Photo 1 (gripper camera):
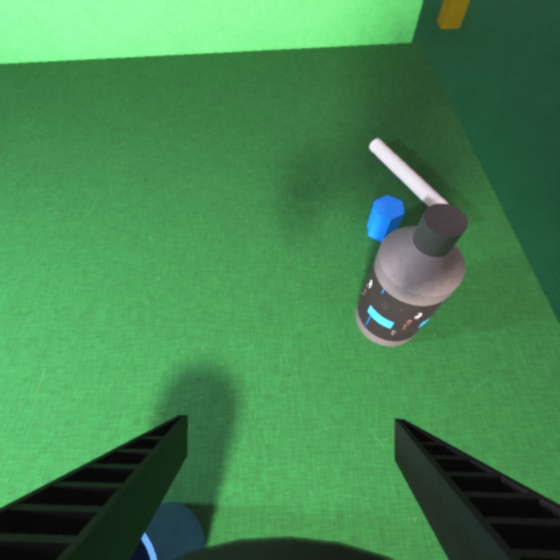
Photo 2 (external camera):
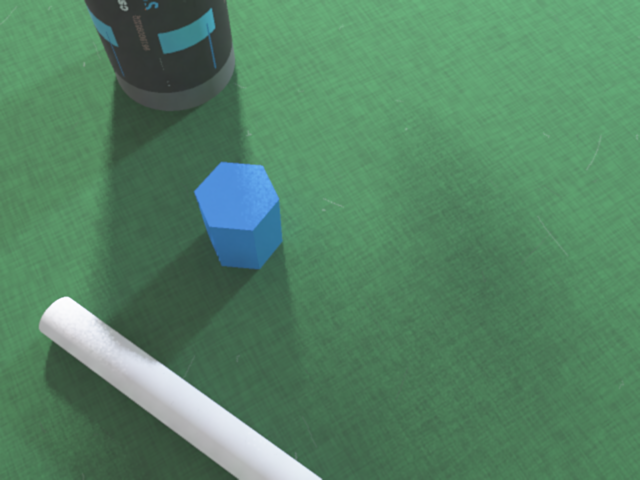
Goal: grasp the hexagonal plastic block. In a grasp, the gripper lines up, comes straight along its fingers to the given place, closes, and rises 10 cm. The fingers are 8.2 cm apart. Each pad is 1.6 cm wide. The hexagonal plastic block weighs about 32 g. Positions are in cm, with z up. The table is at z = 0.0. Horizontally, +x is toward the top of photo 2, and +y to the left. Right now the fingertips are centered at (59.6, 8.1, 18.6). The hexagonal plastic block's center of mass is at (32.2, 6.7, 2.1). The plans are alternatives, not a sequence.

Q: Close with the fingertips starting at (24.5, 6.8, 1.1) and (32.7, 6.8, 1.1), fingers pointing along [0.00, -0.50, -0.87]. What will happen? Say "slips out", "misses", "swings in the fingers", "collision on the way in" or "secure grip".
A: collision on the way in

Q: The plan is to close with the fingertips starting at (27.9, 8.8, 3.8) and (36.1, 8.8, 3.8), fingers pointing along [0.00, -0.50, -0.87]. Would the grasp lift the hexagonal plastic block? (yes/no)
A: no

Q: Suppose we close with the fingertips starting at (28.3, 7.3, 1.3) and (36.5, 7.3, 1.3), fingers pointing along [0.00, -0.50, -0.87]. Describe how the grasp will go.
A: A finger hits the bottle on the way in.

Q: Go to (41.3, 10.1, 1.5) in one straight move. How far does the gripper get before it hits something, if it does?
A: About 15.5 cm
